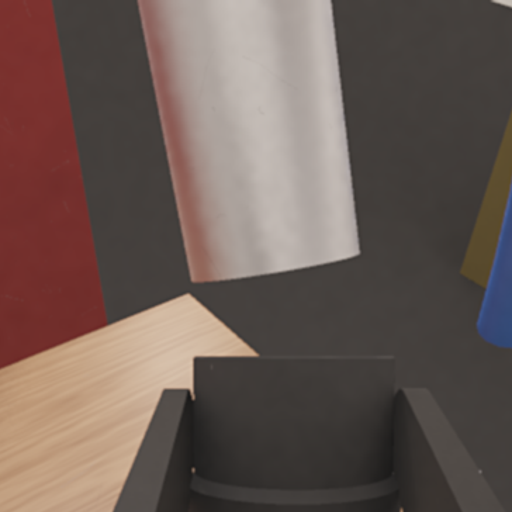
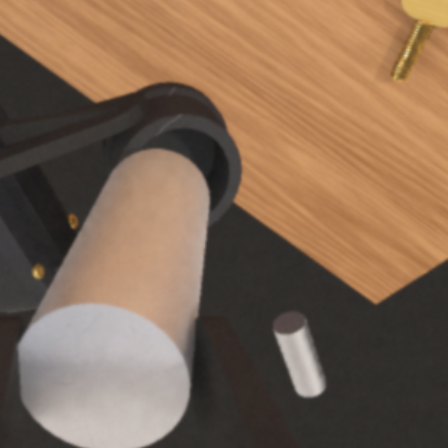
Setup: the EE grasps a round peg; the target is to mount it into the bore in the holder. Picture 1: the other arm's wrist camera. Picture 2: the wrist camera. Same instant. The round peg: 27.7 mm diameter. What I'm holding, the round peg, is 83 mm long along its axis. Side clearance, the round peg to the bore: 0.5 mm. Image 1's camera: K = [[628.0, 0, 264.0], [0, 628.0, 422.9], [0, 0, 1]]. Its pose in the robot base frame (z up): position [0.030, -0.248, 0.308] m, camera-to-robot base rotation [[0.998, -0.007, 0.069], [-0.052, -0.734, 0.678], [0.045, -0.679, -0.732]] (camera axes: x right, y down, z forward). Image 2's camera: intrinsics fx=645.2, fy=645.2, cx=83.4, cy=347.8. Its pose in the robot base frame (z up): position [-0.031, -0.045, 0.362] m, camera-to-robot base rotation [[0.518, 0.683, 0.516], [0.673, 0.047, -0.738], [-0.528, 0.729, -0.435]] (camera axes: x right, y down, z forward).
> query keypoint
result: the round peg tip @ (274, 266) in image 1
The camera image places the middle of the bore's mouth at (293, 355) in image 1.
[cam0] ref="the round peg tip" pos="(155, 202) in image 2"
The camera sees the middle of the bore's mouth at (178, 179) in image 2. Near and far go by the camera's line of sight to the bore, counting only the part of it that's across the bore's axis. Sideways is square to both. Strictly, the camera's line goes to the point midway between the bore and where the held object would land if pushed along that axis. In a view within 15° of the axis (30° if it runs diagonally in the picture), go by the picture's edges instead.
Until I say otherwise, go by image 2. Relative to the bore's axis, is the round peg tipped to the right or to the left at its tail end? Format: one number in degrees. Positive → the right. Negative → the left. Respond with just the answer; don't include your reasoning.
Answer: -11

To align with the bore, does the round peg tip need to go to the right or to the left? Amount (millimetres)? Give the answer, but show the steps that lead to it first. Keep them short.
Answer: Tip at (155, 202), bore at (178, 179)
Gap along the axis ≈ 14.6 mm
Pushed straight in, it lands at (148, 181)
Its miss has a component of 28.4 px to the left
Scale that way ≈ 3.64 px/mm
Offset = 28.4 / 3.64 = 7.8 mm
=> 7.8 mm right

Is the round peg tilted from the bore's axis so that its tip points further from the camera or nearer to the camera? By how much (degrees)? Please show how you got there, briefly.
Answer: Tip at (155, 202)
50 mm back along its center line: (129, 286)
If it were straight, that would be at (189, 301)
The difference has a component of 32.2 px nearer to the camera
At about 4.28 px/mm, that's 32.2 / 4.28 = 7.5 mm
Its tail end leans asin(7.5 / 50) = 9° that way, so its tip points further from the camera
=> 9° further
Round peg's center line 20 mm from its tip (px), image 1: (254, 135)
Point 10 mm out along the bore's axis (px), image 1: (293, 299)
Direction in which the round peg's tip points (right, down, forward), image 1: [0.16, 0.94, 0.29]
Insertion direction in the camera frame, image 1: [0.00, 0.99, 0.11]
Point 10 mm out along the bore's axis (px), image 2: (184, 193)
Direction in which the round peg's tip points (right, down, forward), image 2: [0.20, -0.52, 0.83]
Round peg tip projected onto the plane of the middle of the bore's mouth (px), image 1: (274, 355)

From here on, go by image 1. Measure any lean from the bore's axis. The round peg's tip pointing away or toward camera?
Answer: away

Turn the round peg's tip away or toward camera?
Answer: toward
